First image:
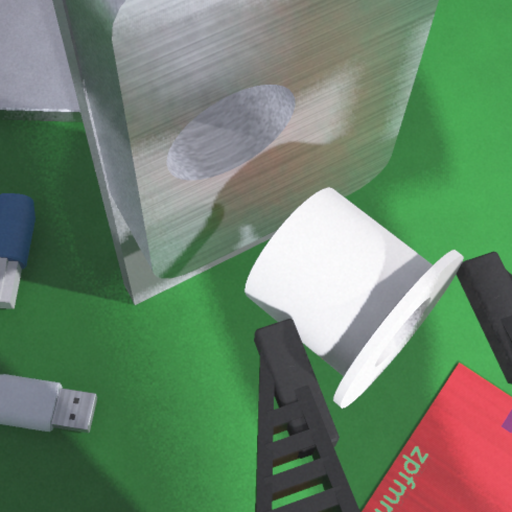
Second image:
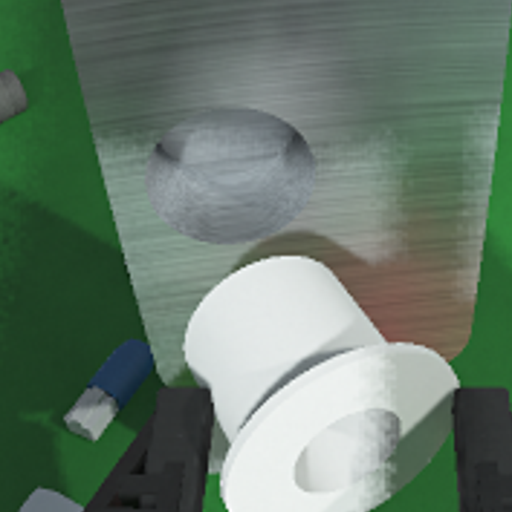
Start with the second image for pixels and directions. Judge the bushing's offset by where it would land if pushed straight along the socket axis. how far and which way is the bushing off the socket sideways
3.6 mm right
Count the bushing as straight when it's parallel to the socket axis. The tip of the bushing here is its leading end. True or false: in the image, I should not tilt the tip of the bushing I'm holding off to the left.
True
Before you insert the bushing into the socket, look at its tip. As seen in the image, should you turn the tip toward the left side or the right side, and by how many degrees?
The right side, 19.5 degrees
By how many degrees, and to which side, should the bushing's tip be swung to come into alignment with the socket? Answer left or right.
19.5 degrees, right
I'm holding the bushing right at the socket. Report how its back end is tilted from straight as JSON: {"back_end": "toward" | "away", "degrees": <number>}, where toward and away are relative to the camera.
{"back_end": "toward", "degrees": 1.7}
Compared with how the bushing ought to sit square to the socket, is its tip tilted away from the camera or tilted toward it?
Away from the camera
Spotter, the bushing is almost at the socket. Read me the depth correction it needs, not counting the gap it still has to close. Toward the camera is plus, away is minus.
+17.0 mm
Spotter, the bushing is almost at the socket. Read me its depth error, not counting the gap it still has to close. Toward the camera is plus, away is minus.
-17.0 mm
